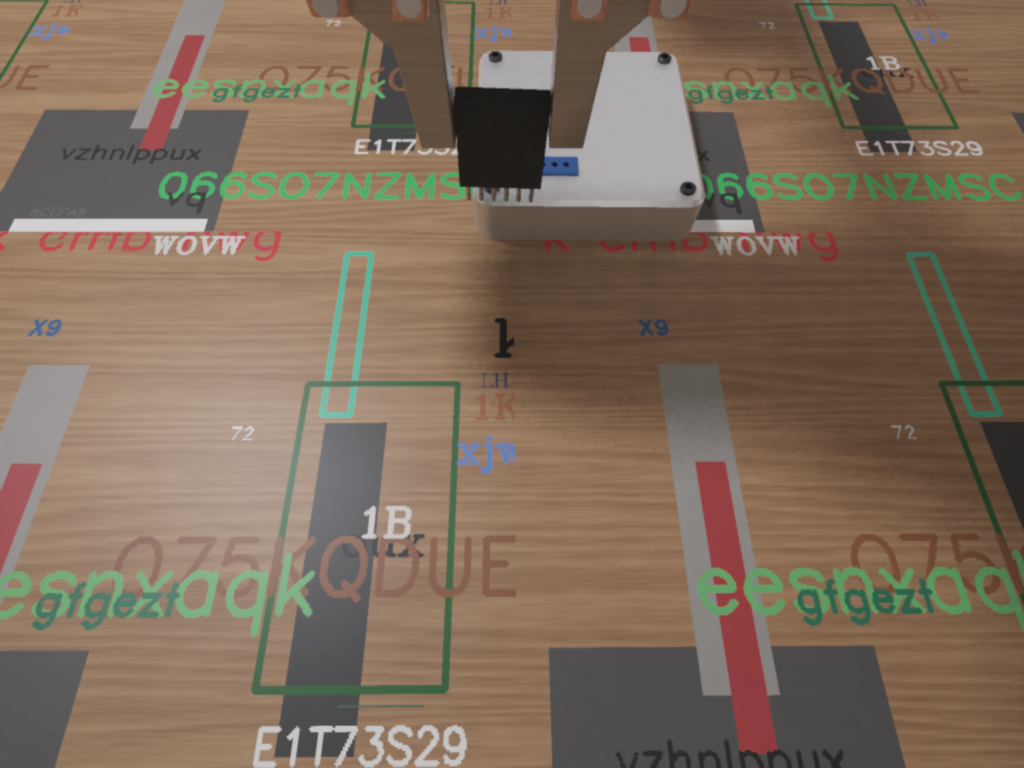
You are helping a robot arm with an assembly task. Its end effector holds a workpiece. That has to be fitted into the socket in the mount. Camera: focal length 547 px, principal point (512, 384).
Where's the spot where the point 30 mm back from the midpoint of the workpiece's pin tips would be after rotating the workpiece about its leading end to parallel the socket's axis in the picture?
(498, 105)
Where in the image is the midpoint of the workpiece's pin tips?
(499, 199)
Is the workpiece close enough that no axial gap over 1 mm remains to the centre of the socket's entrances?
yes
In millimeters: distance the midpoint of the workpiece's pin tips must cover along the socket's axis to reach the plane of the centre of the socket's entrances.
0.5 mm
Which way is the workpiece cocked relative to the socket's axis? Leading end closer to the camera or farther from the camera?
farther
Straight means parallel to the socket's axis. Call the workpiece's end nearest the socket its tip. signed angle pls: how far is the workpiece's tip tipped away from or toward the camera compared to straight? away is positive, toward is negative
+1.6°
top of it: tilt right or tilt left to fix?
left
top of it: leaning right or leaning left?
right
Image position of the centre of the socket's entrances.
(537, 163)
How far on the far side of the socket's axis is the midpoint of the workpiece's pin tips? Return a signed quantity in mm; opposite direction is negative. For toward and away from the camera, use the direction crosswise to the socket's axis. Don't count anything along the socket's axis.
-14.9
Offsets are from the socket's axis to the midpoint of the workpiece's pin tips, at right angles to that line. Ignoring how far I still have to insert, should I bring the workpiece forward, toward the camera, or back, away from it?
I should bring it back.
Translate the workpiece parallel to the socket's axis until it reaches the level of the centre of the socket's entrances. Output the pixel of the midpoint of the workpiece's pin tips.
(499, 200)
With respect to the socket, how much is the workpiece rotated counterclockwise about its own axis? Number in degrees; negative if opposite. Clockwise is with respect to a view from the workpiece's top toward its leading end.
+0.2
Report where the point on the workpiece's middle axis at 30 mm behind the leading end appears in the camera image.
(502, 107)
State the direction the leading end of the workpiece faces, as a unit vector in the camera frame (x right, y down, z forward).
[-0.04, 0.41, 0.91]
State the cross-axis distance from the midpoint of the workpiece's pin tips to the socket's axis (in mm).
18.2 mm
